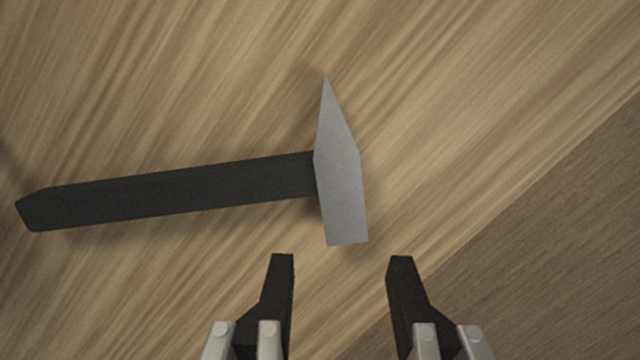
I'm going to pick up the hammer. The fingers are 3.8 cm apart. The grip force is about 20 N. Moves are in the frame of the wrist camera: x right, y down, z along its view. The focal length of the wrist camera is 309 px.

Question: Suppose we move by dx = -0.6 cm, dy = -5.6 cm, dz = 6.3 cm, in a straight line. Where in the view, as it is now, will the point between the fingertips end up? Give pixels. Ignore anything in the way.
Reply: [324, 145]

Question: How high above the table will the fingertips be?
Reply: 4.4 cm

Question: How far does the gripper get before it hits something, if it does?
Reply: All the way

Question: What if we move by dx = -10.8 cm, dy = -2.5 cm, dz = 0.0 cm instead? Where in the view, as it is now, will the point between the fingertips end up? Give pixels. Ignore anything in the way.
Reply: [74, 206]

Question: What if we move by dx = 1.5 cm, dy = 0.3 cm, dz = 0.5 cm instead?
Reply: [374, 270]

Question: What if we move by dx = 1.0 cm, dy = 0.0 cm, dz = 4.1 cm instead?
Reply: [355, 245]

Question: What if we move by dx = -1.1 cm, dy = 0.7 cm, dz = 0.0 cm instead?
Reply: [314, 285]

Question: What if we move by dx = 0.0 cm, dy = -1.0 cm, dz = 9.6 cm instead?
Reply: [331, 214]

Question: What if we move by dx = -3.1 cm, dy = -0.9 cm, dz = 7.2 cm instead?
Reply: [284, 221]
